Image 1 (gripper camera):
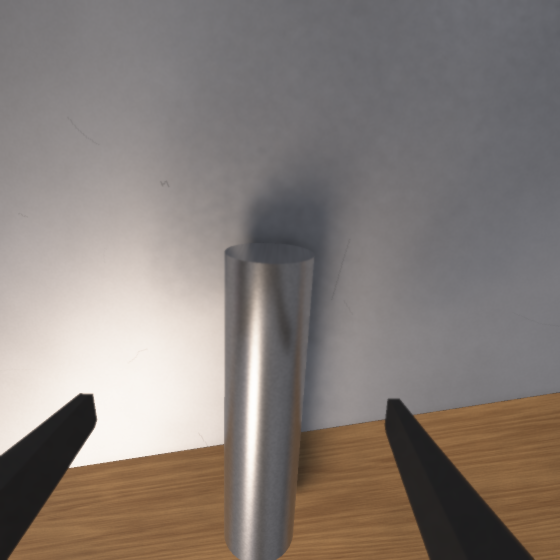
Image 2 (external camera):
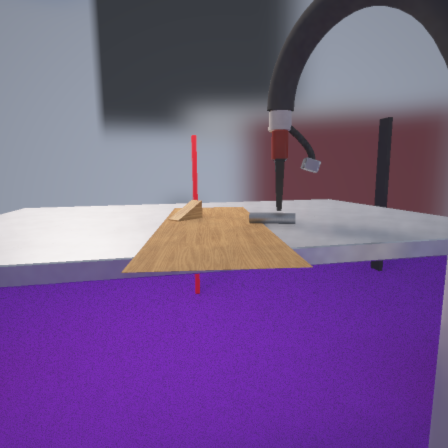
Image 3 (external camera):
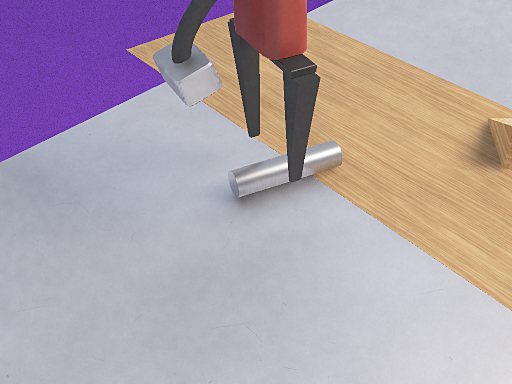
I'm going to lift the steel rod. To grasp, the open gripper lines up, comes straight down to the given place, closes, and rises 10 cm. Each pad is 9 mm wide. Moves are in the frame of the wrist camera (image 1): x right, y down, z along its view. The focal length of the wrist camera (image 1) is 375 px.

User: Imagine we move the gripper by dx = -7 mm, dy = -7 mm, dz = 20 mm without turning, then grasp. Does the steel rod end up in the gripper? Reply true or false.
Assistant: true
